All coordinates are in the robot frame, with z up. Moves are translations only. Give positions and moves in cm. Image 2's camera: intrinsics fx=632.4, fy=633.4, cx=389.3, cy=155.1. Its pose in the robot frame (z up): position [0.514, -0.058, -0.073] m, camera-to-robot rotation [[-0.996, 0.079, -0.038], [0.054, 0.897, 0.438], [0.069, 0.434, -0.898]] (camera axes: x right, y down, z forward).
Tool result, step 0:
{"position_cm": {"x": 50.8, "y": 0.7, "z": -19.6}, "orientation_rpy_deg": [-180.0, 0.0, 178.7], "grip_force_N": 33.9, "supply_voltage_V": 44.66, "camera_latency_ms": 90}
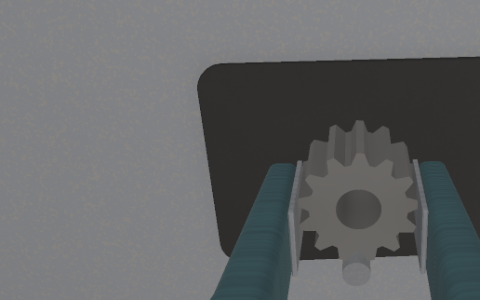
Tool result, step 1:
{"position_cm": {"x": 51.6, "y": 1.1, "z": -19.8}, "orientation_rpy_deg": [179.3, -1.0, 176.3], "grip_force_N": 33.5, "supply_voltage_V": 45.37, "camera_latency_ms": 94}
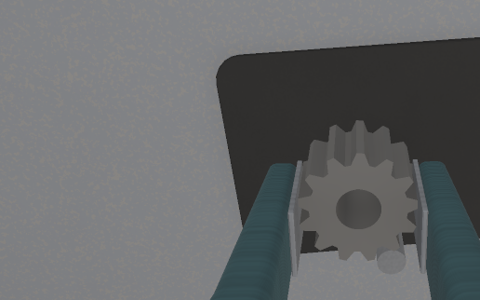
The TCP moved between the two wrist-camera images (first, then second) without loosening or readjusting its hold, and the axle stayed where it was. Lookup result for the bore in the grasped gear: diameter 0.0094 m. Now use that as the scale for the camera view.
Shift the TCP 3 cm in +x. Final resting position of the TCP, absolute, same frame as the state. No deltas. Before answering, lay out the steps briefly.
Now at {"x": 51.6, "y": 1.1, "z": -19.8}
Move by {"x": 3.0, "y": 0.0, "z": 0.0}
x: 51.6 + 3.0 = 54.6
y: 1.1 + 0.0 = 1.1
z: -19.8 + 0.0 = -19.8
Answer: {"x": 54.6, "y": 1.1, "z": -19.8}

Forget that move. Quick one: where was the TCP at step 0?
{"x": 50.8, "y": 0.7, "z": -19.6}
